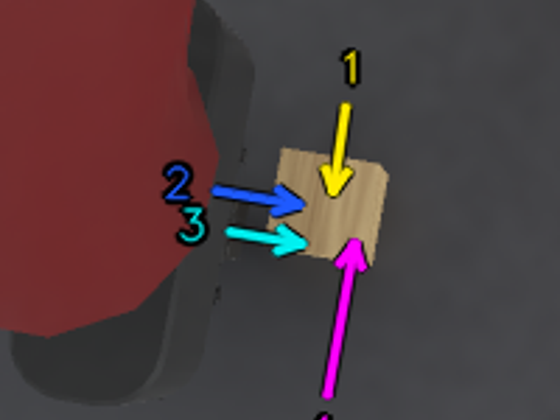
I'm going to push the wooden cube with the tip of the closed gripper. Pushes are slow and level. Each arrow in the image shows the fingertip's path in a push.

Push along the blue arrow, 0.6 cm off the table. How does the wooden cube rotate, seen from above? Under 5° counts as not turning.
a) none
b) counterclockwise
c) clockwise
a
